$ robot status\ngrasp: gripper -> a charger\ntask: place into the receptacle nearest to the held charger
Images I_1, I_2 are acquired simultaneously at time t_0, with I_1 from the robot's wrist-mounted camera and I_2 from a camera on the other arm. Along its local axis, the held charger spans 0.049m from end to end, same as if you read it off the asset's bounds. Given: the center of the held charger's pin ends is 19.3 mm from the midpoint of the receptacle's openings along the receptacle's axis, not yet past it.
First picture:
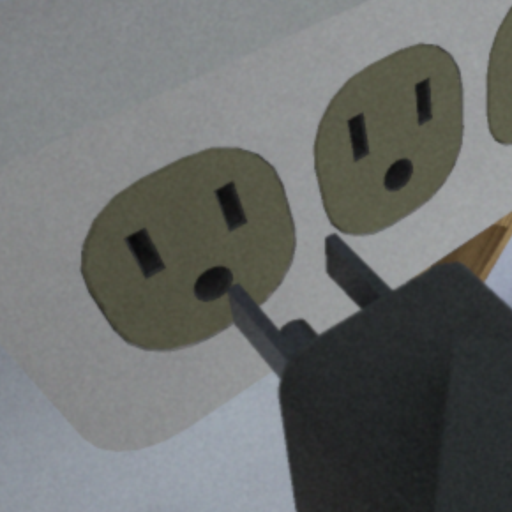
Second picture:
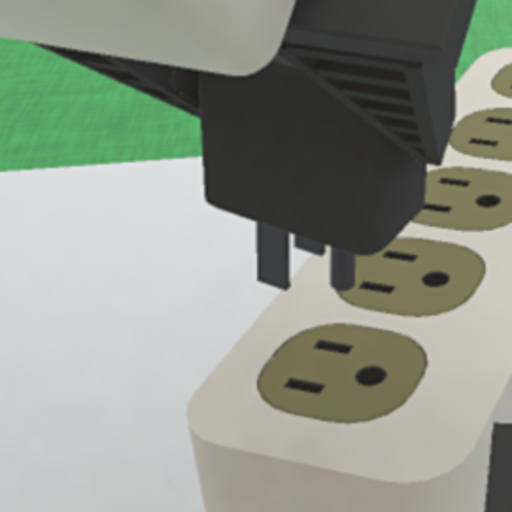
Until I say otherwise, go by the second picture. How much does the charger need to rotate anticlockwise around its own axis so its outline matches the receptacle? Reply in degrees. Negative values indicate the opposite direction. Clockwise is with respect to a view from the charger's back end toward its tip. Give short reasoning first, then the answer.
Across its tip, its midline runs from (278, 263) to (353, 289)
Matched to the receptacle, that would run from (276, 265) to (355, 287)
So it's rolled about 5° clockwise
Answer: +5

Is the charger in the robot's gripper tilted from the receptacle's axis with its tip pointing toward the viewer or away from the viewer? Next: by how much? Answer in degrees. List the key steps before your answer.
If it were straight, the charger would be seen about 57° from end-on
It's seen about 54° from end-on
Its back end leans 57 - 54 = 3° toward the viewer, so its tip points away from the viewer
Answer: Away, 3°

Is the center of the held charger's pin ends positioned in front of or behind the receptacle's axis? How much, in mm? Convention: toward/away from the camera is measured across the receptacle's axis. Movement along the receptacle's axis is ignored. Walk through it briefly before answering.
The second picture: tip at (315, 276), receptacle at (343, 370)
The first picture: tip at (286, 302), receptacle at (201, 256)
Let g be the gap along the axis, d the offset away from the second picture's camera, and s the offset to the right in the second picture
s ≈ -3.0 mm
In the second picture it looks 18.2 mm out along the axis: 0.79 g + 0.61 d = 18.2
In the first picture it looks 3.7 mm across the axis (right is positive): 0.96 d + 0.28 s = 3.7
Solving: g = 19.4 mm, d = 4.7 mm
Answer: Behind, 4.7 mm

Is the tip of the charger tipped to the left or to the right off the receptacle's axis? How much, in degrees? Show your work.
Tip at (315, 276)
30 mm back along its center line: (315, 139)
If it were straight, that would be at (297, 135)
The difference has a component of 17.8 px to the right
At about 5.7 px/mm, that's 17.8 / 5.7 = 3.1 mm
Its back end leans asin(3.1 / 30) = 6° that way, so its tip points to the left
Answer: Left, 6°

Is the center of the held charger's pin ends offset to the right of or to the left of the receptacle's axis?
Left

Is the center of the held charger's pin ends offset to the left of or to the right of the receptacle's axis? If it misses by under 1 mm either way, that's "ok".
Left
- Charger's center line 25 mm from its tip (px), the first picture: (419, 451)
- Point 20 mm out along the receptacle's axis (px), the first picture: (279, 341)
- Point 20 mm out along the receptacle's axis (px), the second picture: (332, 284)
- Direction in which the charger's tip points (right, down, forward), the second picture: [-0.08, 0.85, 0.51]
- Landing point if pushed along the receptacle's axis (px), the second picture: (325, 358)
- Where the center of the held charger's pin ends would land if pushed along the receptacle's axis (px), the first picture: (207, 221)
